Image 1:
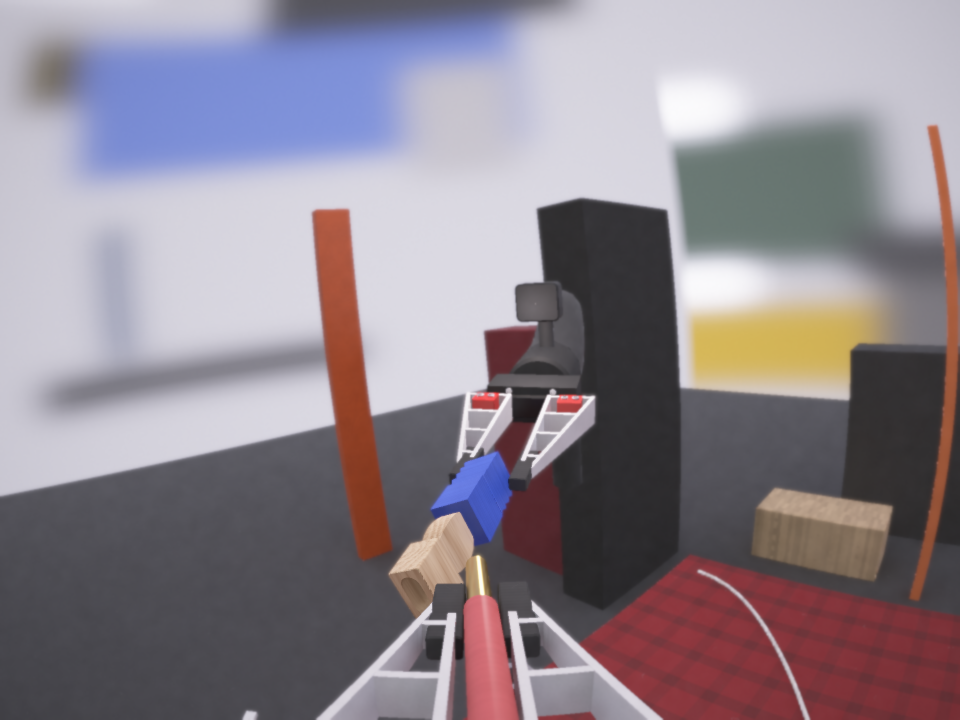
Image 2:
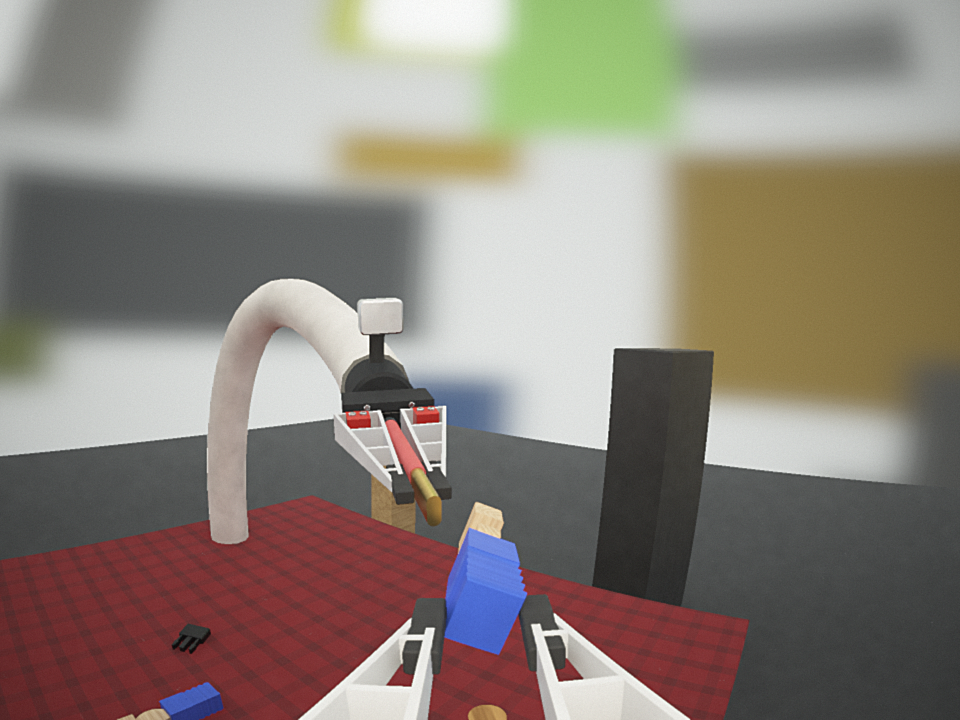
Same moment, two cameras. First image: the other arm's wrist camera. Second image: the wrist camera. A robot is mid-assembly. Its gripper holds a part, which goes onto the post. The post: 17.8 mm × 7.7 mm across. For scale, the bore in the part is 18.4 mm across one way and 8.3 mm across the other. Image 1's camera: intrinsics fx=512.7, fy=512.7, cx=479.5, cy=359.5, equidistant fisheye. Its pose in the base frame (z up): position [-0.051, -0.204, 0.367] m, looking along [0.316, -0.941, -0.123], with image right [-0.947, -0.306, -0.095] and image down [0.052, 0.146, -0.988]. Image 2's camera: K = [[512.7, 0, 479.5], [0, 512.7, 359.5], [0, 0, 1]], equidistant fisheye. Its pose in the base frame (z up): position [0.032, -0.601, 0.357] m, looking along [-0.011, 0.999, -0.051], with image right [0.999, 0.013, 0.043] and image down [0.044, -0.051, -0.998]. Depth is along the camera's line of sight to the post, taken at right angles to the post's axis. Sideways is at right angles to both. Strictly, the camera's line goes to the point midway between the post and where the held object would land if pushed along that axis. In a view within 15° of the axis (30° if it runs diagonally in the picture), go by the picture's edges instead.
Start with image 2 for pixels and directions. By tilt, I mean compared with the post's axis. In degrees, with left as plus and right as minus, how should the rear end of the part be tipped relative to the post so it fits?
-9.6°
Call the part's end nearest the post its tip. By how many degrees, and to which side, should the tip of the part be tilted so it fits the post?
9.6° to the left
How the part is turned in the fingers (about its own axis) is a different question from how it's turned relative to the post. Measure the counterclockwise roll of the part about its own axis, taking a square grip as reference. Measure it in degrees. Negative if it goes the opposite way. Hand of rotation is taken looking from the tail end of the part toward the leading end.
-22.9
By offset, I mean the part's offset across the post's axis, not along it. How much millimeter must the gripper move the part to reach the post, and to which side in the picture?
15 mm to the left
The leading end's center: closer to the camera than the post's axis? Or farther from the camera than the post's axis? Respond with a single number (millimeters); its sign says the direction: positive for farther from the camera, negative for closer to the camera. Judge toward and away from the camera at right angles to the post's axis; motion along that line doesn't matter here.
19
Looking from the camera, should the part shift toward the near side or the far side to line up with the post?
Near side
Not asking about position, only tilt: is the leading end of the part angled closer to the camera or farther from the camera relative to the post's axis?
Farther
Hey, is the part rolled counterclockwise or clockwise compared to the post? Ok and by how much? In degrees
Clockwise, 22.9 degrees
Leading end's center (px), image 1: (417, 596)
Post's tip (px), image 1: (476, 578)
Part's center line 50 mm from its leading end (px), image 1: (458, 528)
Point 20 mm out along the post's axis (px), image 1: (474, 559)
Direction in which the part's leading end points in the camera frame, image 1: [-0.28, 0.25, -0.93]
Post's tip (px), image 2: (434, 511)
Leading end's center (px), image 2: (480, 527)
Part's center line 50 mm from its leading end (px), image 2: (481, 559)
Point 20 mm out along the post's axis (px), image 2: (445, 530)
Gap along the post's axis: 7 mm
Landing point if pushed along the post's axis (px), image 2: (475, 521)
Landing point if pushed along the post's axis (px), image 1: (416, 603)
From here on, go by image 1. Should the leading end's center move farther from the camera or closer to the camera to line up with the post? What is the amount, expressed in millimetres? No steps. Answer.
Closer, 12 mm
